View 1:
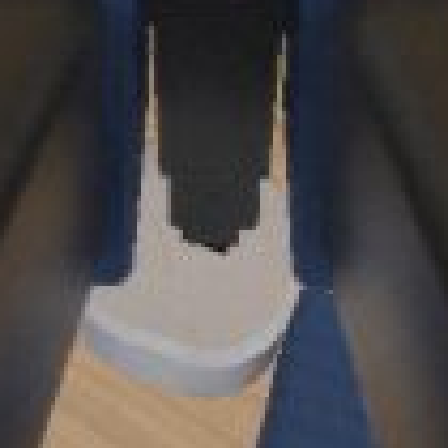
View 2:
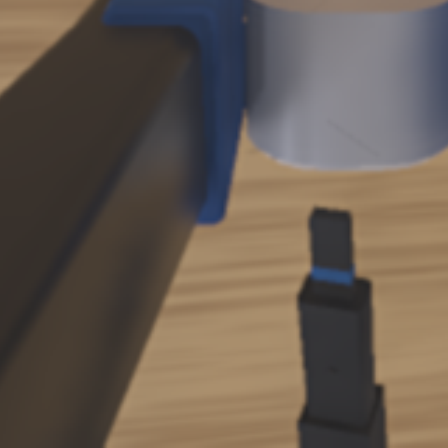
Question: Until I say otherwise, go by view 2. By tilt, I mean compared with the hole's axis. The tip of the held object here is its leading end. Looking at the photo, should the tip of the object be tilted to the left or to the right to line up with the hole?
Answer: To the right.
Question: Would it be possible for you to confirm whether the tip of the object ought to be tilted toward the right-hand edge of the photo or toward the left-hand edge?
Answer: It ought to be tilted toward the right-hand edge.
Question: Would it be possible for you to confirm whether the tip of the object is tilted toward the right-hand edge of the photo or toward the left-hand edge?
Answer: It is tilted toward the left-hand edge.
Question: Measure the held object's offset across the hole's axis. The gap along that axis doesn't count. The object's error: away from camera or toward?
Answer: Toward the camera.
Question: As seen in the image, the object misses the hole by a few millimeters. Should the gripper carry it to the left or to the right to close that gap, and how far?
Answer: To the right, 0.9 mm
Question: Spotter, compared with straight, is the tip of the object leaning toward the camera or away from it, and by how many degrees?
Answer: Toward the camera, 3°
